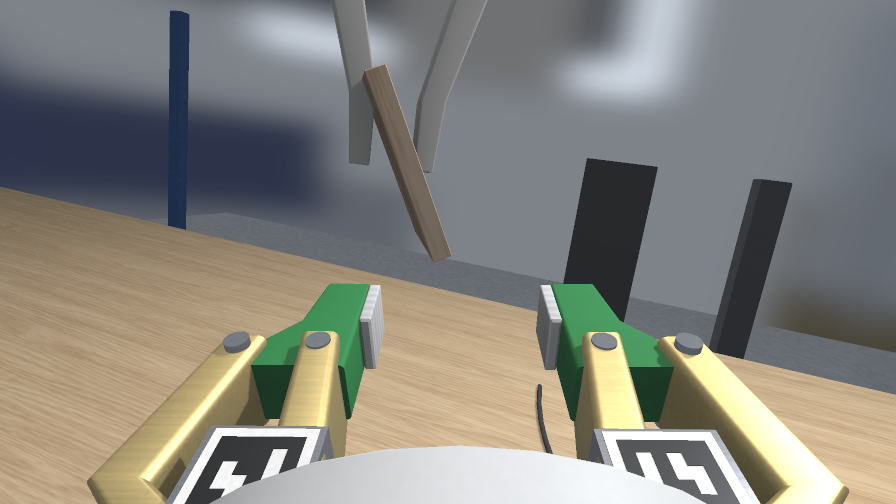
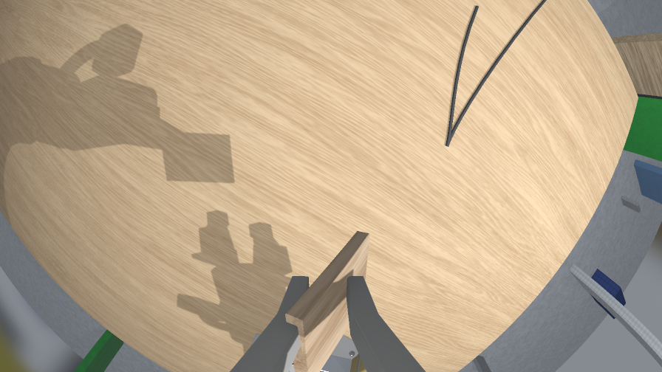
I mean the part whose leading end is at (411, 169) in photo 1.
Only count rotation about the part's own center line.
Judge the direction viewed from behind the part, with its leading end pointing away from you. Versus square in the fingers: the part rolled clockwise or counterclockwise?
clockwise
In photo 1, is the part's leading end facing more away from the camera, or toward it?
toward
